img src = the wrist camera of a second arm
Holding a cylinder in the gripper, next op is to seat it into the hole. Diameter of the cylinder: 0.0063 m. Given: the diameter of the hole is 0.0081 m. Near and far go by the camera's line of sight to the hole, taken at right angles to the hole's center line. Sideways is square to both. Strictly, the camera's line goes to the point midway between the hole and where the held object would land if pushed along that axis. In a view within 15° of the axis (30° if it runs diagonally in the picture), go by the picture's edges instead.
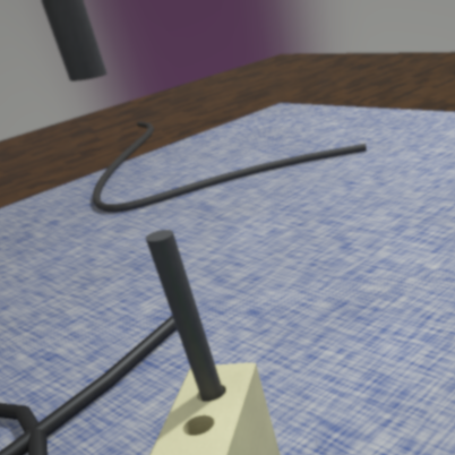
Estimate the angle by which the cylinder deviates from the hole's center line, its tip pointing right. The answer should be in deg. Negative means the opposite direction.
0
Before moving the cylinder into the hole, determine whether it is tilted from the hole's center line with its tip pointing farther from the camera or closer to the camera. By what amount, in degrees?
0°
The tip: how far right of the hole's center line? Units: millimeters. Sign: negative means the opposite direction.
2.6
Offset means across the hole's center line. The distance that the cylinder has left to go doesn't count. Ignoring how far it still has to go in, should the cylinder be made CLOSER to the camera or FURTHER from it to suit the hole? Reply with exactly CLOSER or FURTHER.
FURTHER
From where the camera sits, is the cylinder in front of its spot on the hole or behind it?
in front
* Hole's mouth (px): [198, 425]
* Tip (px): [88, 76]
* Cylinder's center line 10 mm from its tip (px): [64, 7]
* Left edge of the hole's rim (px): [182, 430]
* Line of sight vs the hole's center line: 54°
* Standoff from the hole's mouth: 78.3 mm
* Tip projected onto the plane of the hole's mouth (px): [210, 426]
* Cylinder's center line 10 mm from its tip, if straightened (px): [64, 7]
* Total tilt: 1°
